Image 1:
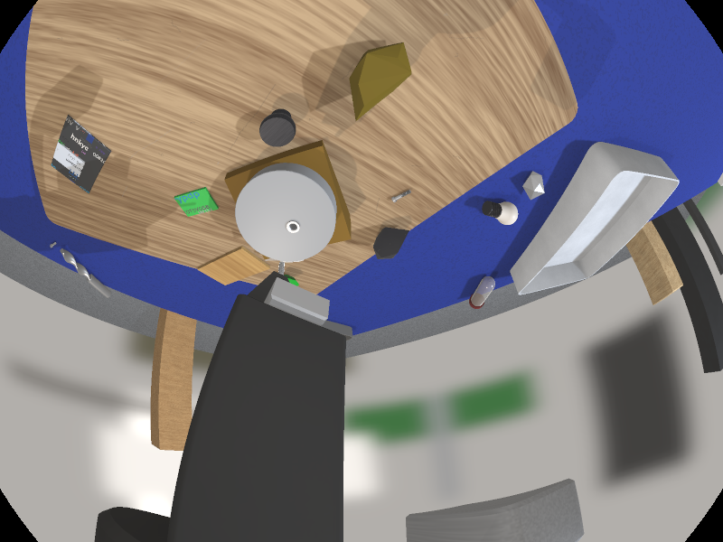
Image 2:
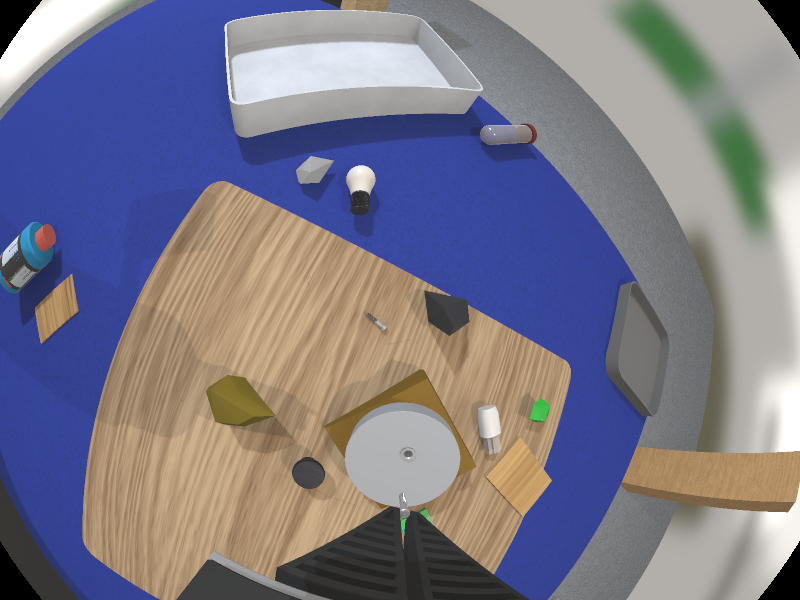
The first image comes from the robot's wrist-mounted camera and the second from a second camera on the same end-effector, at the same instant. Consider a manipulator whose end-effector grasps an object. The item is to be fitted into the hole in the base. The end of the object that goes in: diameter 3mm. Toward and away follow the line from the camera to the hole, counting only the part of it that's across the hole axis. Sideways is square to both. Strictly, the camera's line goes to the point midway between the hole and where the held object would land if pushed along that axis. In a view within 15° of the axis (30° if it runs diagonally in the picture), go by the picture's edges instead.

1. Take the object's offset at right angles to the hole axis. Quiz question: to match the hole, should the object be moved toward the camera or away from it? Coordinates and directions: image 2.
Away from it

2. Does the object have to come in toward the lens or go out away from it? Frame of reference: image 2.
out

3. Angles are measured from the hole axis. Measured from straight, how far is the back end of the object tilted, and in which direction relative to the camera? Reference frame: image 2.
7°, toward the camera

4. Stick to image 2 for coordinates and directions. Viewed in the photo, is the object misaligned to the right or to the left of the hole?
Left

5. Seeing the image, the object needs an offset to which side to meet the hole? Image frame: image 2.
The right

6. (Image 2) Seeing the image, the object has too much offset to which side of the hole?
The left
